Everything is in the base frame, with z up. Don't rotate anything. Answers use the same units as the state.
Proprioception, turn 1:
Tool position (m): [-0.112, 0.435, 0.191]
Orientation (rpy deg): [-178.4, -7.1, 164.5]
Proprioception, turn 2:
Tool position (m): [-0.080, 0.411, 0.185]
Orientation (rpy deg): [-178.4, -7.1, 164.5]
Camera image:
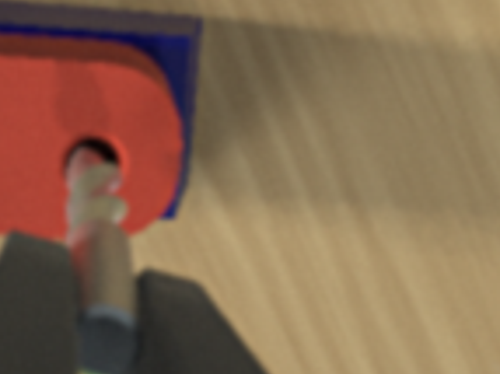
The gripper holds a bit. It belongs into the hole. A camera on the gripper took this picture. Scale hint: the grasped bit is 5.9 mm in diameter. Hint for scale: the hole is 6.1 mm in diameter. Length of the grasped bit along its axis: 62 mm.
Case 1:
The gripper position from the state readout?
[-0.080, 0.411, 0.185]

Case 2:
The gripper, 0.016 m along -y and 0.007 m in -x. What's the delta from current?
[-0.007, -0.016, 0.000]

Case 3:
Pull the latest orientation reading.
[-178.4, -7.1, 164.5]

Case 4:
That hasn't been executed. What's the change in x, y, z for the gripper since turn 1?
[0.032, -0.024, -0.006]
